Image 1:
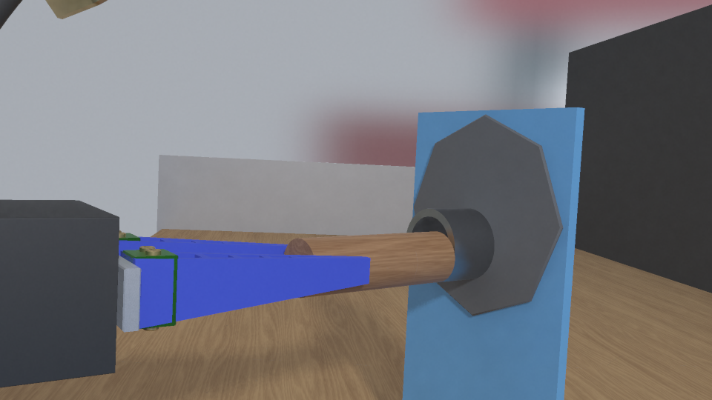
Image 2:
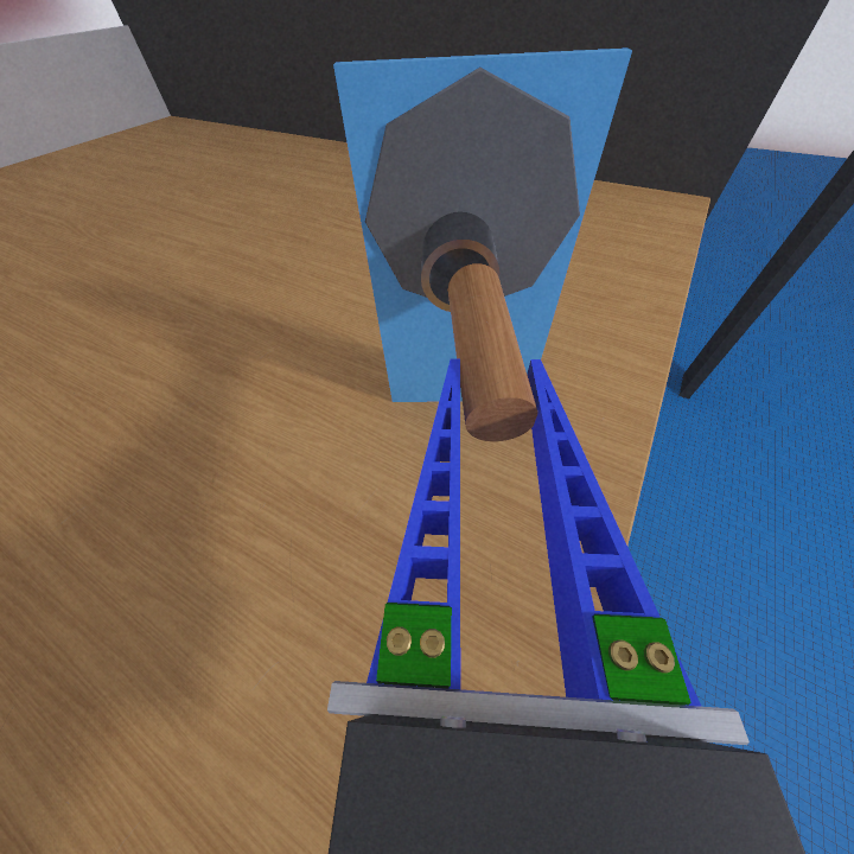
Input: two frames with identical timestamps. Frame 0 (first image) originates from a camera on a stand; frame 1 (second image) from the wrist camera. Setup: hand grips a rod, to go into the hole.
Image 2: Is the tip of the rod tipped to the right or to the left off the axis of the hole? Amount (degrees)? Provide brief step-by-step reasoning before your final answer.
Tip at (473, 288)
50 mm back along its center line: (486, 348)
If it were straight, that would be at (480, 348)
The difference has a component of 6.1 px to the right
At about 2.15 px/mm, that's 6.1 / 2.15 = 2.8 mm
Its rear end leans asin(2.8 / 50) = 3° that way, so its tip points to the left
Answer: 3° left

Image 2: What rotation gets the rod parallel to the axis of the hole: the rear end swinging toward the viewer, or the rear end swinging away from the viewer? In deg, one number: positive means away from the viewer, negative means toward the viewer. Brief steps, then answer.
If it were straight, the rod would be seen about 32° from end-on
It's seen about 33° from end-on
Its rear end leans 33 - 32 = 1° away from the viewer, so its tip points toward the viewer
Answer: -1

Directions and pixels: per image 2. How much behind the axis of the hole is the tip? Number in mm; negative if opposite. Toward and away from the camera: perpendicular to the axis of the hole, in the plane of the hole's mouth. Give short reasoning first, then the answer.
Image 2: tip at (473, 288), hole at (460, 279)
Image 1: tip at (436, 256), hole at (429, 245)
Let g be the gap along the axis, d the offset away from image 2's camera, and s the offset to the right in image 2
s ≈ 7.0 mm
In image 2 it looks 5.6 mm out along the axis: 0.51 g + 0.86 d - 0.03 s = 5.6
In image 1 it looks -3.7 mm out along the axis: 0.75 g + 0.02 d - 0.66 s = -3.7
Solving: g = 1.1 mm, d = 6.1 mm
Answer: 6.1

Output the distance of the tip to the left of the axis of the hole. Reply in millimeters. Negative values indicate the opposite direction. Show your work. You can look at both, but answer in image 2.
Tip at (473, 288), hole at (460, 279)
Gap along the axis ≈ 1.0 mm
Pushed straight in, it lands at (473, 287)
Its miss has a component of 12.8 px to the right
Scale that way ≈ 1.83 px/mm
Offset = 12.8 / 1.83 = 7.0 mm
Answer: -7.0
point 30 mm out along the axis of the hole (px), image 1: (387, 247)
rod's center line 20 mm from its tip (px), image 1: (410, 258)
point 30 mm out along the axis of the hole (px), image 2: (462, 312)
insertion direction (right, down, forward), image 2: [0.02, -0.80, 0.60]
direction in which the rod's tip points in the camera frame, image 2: [-0.04, -0.80, 0.60]
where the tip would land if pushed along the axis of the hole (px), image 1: (437, 256)
